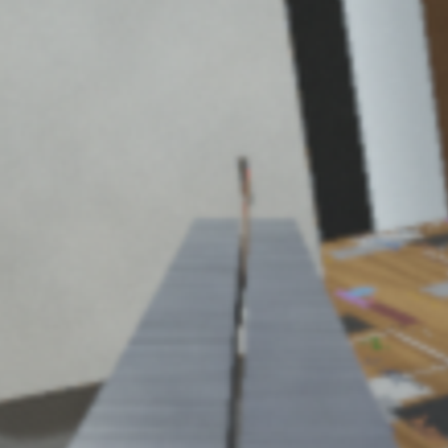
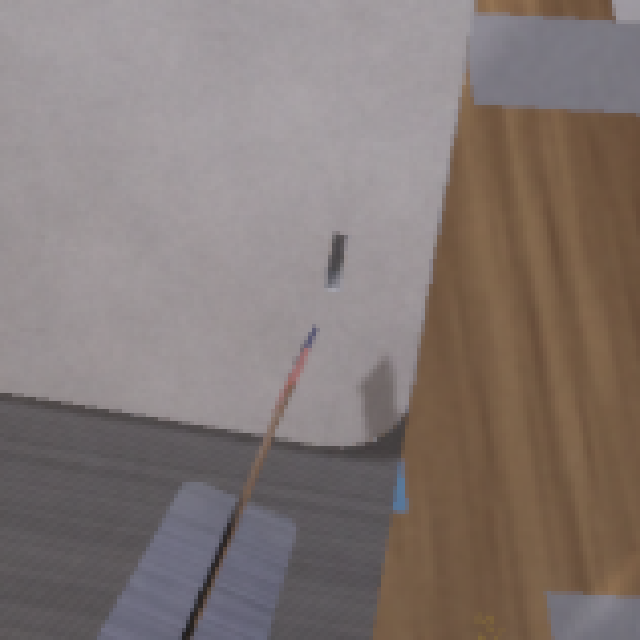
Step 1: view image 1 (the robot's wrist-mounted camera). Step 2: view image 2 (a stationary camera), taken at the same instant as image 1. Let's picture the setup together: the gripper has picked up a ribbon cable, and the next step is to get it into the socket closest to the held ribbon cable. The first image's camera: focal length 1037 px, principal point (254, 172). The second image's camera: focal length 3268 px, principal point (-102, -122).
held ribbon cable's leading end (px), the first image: (246, 185)
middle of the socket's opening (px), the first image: (245, 182)
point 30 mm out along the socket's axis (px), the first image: (269, 198)
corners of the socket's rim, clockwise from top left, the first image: (237, 159), (246, 157), (253, 205), (244, 207)
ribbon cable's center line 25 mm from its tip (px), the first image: (245, 232)
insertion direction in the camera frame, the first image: [-0.15, -0.09, 0.98]
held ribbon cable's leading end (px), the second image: (306, 344)
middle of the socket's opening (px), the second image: (336, 262)
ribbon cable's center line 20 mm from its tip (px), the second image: (261, 456)
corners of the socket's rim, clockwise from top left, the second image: (333, 234), (347, 236), (339, 290), (326, 288)
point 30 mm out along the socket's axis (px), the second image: (315, 404)
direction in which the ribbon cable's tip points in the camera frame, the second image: [0.38, -0.65, 0.65]
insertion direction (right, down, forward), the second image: [0.21, -0.54, 0.82]
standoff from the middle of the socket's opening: 2.1 cm
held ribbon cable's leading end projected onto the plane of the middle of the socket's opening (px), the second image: (321, 249)
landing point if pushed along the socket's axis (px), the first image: (232, 175)

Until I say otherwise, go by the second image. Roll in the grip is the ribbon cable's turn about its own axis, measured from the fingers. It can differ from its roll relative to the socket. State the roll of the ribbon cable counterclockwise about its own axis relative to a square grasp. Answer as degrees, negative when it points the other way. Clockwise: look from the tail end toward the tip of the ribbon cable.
-6

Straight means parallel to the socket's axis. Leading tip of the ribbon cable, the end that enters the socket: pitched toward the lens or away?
Toward the lens

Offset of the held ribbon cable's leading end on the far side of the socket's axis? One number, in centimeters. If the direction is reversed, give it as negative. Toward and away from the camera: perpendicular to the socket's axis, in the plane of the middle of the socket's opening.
-0.2

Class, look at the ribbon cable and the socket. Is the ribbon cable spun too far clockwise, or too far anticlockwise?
clockwise

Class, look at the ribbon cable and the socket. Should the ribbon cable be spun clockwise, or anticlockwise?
anticlockwise

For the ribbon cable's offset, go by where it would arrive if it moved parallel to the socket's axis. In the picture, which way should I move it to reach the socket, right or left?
right

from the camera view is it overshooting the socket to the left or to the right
to the left

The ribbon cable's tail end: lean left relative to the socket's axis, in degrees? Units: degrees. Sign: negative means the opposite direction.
10

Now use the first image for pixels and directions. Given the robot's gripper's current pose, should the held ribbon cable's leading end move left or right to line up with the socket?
right
